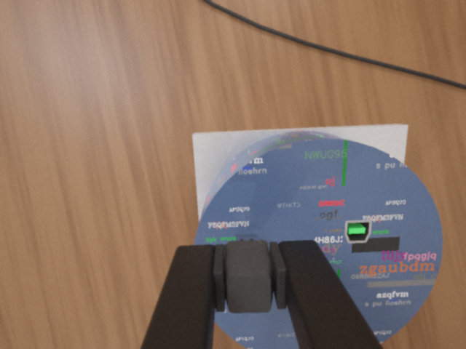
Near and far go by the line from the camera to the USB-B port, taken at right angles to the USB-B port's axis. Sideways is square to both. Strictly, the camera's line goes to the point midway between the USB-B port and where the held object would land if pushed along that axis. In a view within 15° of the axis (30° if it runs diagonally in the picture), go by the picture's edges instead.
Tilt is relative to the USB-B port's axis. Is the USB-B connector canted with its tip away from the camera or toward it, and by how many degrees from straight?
Tip away from the camera, 5°

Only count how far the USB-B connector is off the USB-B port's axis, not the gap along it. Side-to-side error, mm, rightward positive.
-39.6 mm

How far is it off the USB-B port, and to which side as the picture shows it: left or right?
39.6 mm to the left
